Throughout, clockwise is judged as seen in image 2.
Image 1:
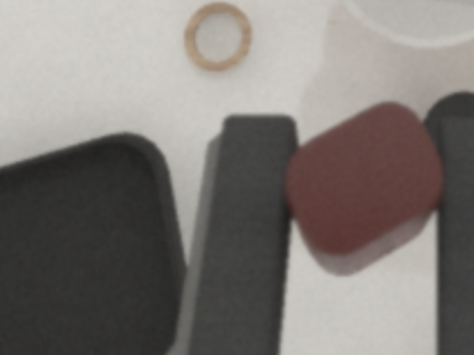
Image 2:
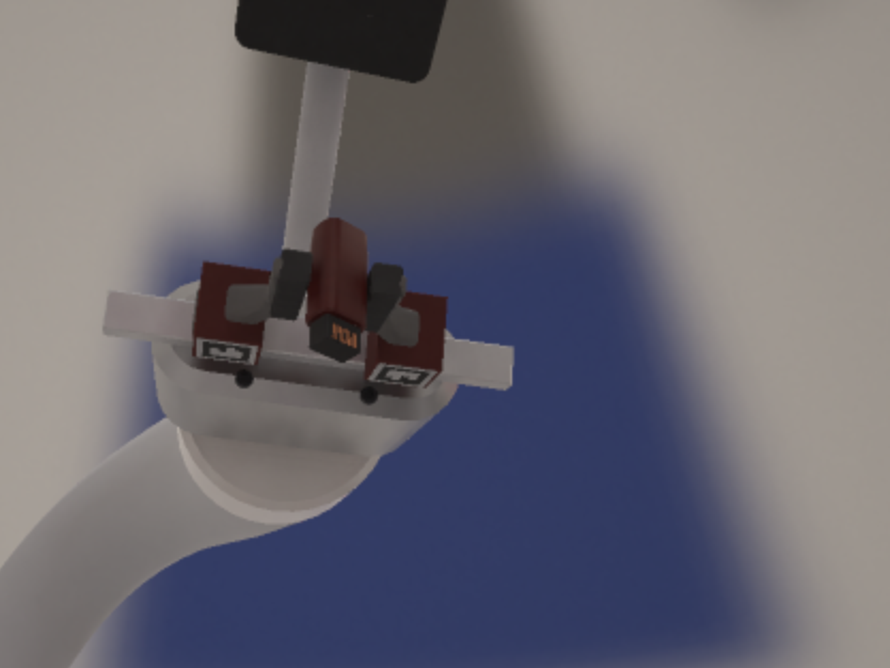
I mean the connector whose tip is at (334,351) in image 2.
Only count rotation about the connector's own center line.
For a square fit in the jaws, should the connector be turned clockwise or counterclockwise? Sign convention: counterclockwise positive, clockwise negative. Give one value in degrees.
28.3

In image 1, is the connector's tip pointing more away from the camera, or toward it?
Away

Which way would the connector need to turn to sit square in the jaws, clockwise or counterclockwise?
Counterclockwise
